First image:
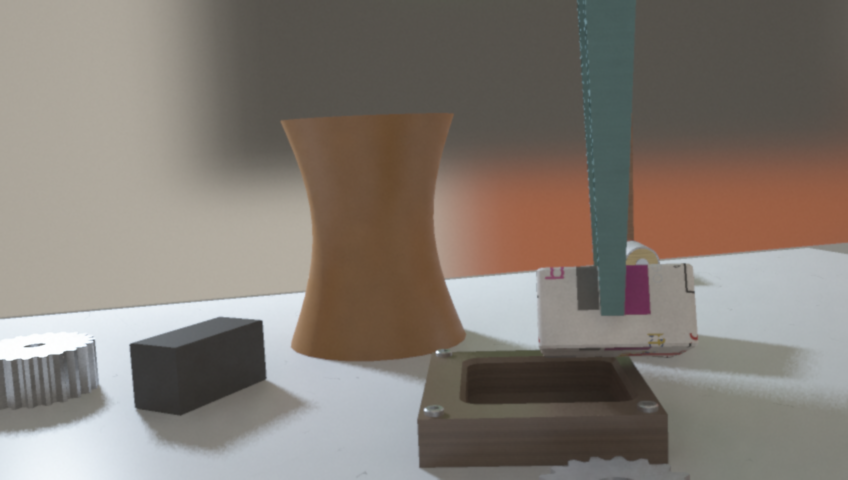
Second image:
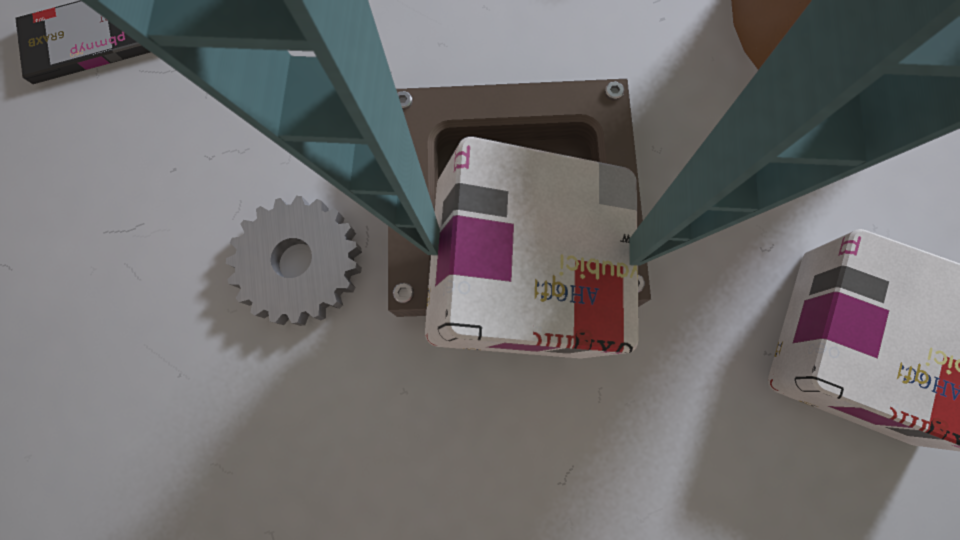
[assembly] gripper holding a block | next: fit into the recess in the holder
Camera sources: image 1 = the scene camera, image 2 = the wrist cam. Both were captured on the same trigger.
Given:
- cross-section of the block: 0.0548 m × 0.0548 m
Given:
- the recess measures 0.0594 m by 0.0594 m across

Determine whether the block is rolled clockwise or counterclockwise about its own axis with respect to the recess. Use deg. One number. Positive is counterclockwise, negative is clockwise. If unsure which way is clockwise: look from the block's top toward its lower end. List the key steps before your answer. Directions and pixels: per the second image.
Across its lower end, its midline runs from (510,349) to (517,190)
Matched to the recess, that would run from (518,350) to (510,189)
So it's rolled about 5° clockwise
Answer: -5
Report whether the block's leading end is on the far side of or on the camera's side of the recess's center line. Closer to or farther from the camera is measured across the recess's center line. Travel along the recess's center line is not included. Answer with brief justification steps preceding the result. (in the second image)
The second image: lower end at (514,267), recess at (519,199)
The first image: lower end at (614,352), recess at (543,377)
Let g be the gap along the axis, d the offset away from the second image's camera, and s the offset to the right in the second image
s ≈ 1.1 mm
In the second image it looks -21.5 mm out along the axis: 0.35 g + 0.94 d - 0.01 s = -21.5
In the first image it looks 9.1 mm out along the axis: 0.96 g + 0.03 d + 0.28 s = 9.1
Solving: g = 10.0 mm, d = -26.6 mm
Answer: Camera's side
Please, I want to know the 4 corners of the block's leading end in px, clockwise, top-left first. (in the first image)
(540,348), (696,345), (678,355), (545,357)
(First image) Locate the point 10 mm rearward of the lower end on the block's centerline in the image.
(612,325)
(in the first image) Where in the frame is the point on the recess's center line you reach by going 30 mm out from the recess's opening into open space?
(541,300)
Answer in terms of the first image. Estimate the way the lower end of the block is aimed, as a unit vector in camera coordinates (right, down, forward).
[0.00, 0.98, -0.20]
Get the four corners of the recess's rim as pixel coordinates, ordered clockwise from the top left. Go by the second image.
(432,125), (596,118), (611,279), (435,286)
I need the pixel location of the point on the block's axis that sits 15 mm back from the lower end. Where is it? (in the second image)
(532,256)
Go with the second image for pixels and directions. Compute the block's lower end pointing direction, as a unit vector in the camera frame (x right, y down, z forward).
[-0.30, 0.21, 0.93]
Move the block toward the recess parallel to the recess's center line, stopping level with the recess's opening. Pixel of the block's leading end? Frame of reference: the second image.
(513,273)
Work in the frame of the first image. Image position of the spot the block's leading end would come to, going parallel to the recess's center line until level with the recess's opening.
(614,378)
